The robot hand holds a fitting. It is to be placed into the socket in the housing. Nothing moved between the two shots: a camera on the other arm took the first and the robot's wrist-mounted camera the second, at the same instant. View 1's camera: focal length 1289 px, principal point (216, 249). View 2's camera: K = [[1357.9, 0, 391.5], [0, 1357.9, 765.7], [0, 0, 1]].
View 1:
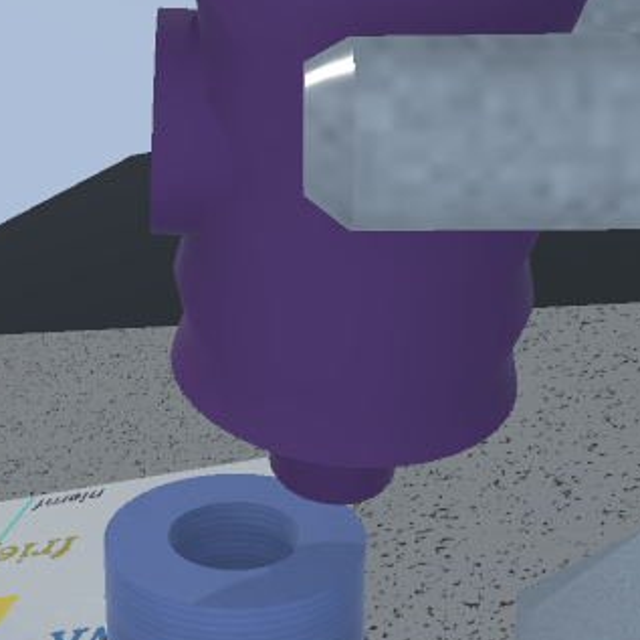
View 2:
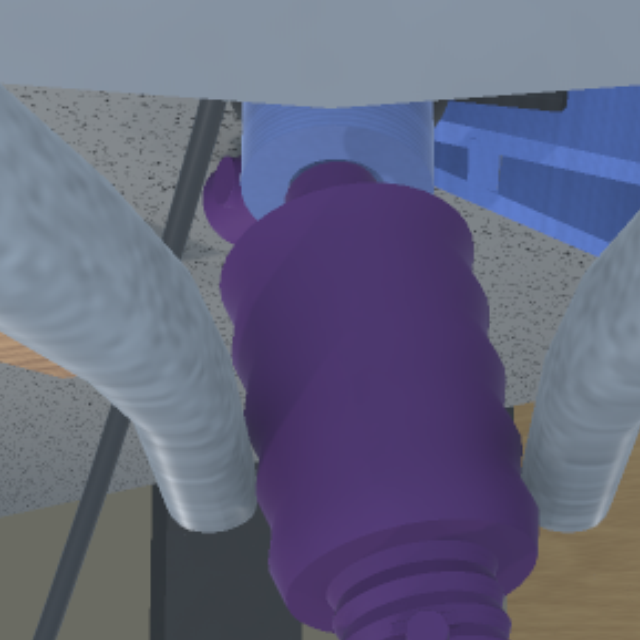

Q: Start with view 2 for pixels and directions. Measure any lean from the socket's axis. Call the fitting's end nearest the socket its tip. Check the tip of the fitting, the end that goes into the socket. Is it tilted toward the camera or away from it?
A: Away from it
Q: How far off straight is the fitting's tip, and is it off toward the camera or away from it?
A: 4°, away from the camera
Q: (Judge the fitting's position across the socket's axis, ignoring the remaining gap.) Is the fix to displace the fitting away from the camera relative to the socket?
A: Yes
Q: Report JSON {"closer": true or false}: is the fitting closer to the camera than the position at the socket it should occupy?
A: {"closer": true}
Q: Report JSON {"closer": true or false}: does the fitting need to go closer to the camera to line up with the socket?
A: {"closer": false}
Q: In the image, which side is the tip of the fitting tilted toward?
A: Left
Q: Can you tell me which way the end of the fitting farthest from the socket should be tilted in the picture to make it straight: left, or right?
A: Left
